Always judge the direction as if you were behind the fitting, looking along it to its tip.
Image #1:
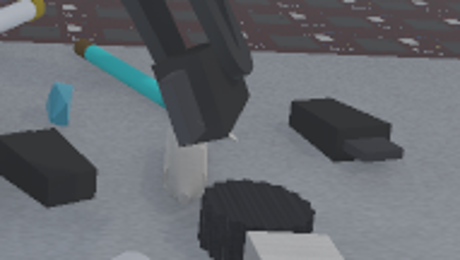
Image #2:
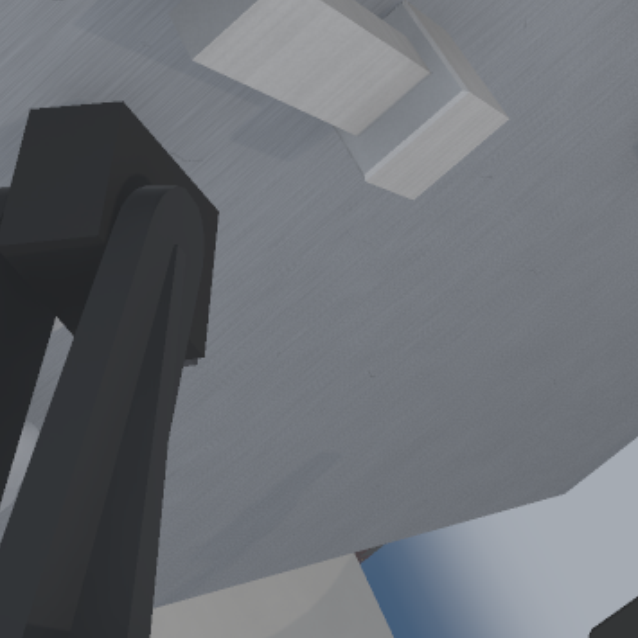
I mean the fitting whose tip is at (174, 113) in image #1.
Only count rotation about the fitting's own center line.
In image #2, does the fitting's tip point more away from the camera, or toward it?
away

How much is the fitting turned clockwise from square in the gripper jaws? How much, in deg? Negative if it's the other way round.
-7
